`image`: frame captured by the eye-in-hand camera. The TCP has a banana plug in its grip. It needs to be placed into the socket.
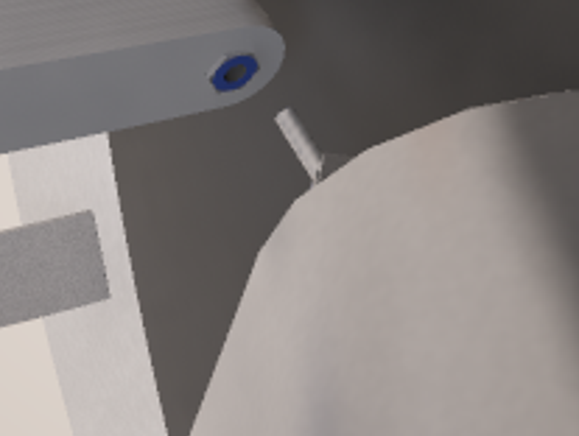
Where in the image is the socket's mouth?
(235, 73)
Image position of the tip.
(284, 113)
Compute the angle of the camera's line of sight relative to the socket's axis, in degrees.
54°
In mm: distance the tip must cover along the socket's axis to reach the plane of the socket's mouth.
12.6 mm
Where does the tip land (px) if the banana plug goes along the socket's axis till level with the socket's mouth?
(253, 66)
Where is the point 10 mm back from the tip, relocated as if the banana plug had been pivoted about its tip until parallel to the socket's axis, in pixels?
(311, 153)
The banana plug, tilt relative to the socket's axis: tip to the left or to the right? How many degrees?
Right, 1°
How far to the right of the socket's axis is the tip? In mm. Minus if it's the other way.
3.7
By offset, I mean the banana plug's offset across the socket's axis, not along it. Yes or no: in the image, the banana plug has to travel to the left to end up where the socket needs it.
Yes
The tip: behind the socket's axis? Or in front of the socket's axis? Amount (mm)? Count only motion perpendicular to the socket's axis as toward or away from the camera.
Behind, 1.1 mm
